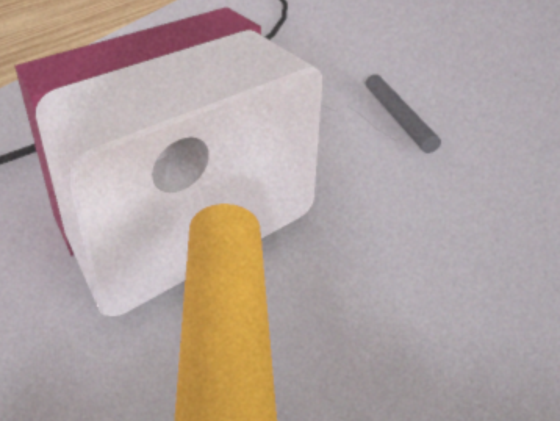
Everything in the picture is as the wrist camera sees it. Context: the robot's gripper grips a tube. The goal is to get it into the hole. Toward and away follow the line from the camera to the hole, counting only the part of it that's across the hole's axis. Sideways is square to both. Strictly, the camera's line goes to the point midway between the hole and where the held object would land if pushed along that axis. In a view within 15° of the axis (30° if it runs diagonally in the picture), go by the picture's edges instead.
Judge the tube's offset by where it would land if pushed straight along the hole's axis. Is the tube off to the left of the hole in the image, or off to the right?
It's off to the left.

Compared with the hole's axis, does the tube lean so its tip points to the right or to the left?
Right

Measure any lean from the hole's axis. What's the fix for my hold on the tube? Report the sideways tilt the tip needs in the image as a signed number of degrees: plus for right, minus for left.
-29°

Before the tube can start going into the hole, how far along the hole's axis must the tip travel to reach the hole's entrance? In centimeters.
2.03 cm

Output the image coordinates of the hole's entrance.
(181, 165)

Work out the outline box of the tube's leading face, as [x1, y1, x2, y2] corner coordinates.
[189, 203, 260, 254]

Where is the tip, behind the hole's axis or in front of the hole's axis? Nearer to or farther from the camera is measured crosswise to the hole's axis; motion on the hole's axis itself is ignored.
Behind

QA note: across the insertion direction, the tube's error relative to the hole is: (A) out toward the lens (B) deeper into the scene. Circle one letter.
B

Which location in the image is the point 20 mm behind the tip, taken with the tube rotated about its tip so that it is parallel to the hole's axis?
(284, 302)

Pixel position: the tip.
(224, 230)

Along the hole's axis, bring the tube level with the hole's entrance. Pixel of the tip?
(179, 175)

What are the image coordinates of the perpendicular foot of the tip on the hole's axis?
(226, 218)
